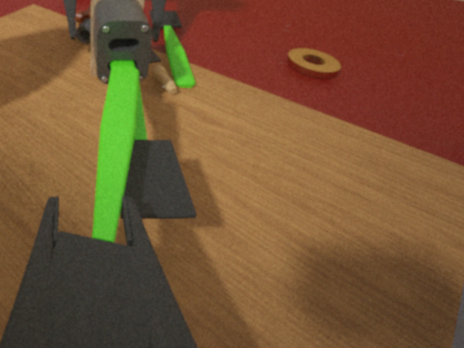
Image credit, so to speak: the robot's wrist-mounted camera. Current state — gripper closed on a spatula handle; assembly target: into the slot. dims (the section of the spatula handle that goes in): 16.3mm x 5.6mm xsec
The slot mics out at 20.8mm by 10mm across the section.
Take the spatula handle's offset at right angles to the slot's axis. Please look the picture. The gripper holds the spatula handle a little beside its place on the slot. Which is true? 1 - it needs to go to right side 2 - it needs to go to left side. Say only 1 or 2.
1
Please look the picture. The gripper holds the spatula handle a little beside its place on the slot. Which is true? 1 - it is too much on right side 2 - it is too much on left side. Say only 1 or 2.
2
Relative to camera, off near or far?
Far
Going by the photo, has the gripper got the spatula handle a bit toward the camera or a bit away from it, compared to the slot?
A bit away from the camera, 1.3 mm.
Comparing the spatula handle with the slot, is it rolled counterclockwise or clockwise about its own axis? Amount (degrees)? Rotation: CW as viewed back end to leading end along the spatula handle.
1° clockwise
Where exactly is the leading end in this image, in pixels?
(125, 67)
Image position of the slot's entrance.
(124, 44)
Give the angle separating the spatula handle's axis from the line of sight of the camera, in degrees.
34
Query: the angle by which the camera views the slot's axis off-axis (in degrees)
32
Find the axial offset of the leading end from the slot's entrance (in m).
0.0239
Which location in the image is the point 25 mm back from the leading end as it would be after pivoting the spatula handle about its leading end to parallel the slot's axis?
(132, 94)
